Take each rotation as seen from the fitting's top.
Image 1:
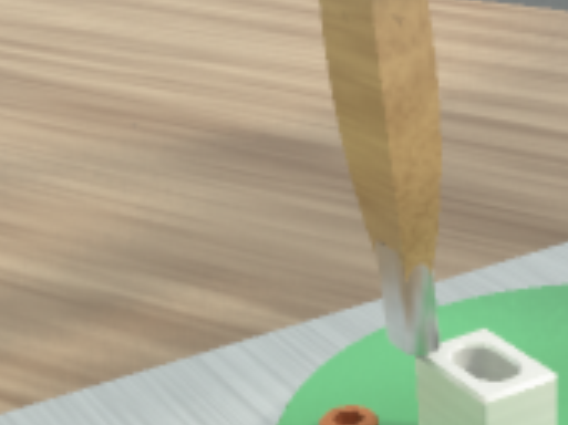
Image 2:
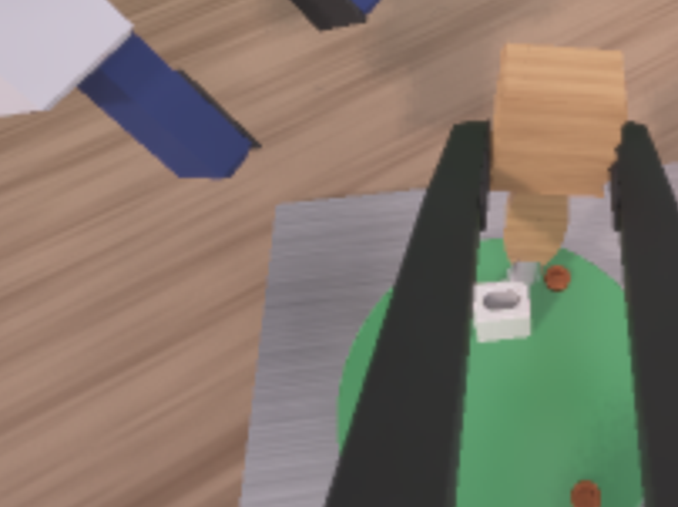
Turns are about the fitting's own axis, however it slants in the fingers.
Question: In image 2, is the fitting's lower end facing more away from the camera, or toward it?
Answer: away
